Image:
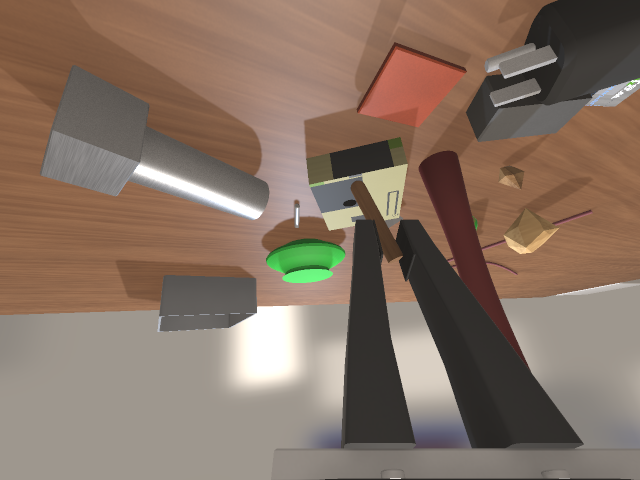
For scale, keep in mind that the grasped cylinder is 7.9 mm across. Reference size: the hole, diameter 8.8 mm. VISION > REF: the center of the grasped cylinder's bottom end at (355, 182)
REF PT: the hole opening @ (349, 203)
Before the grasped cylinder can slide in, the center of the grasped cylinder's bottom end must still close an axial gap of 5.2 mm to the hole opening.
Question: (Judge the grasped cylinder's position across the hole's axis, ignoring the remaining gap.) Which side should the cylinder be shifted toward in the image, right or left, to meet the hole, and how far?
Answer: Left, 5.1 mm

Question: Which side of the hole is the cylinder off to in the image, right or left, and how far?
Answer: Right, 5.1 mm

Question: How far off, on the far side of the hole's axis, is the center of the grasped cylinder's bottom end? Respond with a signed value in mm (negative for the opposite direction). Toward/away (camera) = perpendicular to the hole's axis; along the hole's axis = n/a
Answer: -30.3

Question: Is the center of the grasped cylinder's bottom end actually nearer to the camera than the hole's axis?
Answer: yes

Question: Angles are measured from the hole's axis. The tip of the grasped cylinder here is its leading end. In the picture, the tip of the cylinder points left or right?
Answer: left

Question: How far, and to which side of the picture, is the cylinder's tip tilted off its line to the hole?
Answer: 15° to the left

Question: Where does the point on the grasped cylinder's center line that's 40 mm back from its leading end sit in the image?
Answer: (389, 247)

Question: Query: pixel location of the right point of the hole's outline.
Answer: (356, 201)

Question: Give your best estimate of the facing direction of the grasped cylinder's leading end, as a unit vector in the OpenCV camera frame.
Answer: [-0.37, -0.86, 0.34]

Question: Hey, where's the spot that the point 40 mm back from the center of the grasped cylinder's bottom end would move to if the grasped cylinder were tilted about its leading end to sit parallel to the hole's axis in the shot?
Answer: (368, 252)

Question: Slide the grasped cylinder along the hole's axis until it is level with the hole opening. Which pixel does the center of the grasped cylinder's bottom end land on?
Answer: (353, 174)
